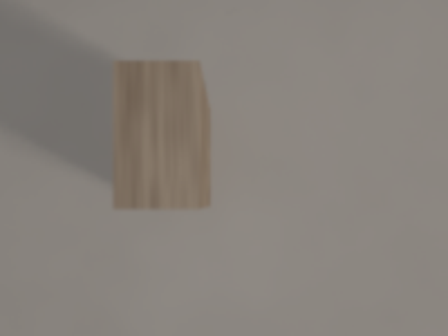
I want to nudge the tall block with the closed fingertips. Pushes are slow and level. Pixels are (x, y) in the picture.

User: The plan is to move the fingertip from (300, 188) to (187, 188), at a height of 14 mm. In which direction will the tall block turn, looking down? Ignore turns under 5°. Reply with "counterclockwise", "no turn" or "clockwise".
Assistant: clockwise
